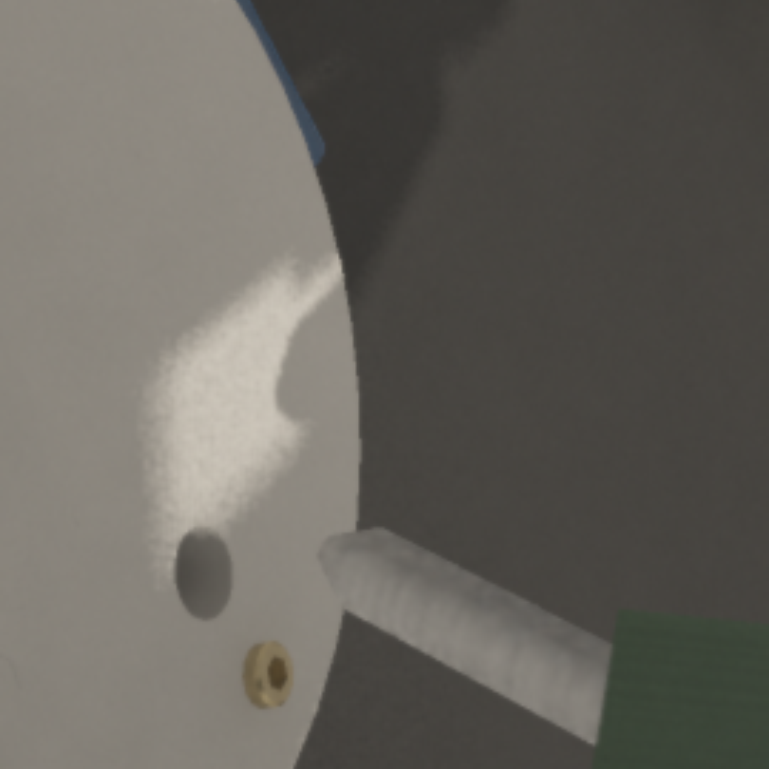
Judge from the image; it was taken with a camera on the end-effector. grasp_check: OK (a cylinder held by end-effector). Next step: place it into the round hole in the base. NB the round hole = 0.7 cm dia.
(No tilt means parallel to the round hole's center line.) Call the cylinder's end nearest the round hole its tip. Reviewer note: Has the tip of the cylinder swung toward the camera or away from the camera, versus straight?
The tip has swung 4° away from the camera.

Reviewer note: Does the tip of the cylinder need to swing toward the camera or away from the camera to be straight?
The tip needs to swing 4° toward the camera.

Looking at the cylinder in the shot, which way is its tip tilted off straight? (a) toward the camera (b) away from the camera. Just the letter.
b

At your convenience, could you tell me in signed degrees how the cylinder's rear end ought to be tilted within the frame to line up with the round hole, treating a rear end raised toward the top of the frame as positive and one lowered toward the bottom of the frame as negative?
+30°
